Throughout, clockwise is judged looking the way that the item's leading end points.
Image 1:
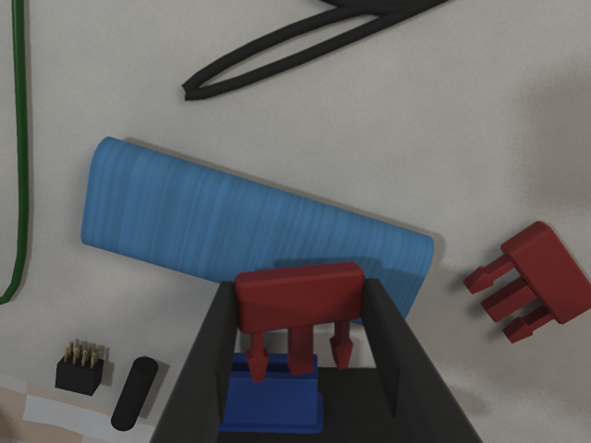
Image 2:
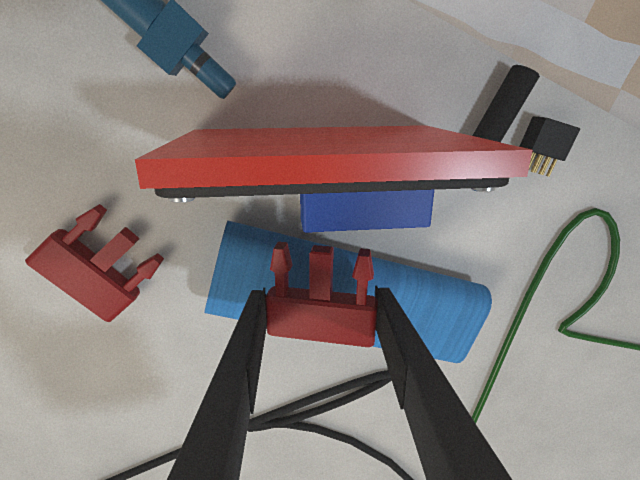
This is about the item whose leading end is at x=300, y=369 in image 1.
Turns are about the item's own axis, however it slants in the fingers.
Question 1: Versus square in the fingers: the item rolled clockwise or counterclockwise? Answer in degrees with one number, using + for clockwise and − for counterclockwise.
-12
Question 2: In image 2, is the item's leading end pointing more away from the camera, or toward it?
Toward
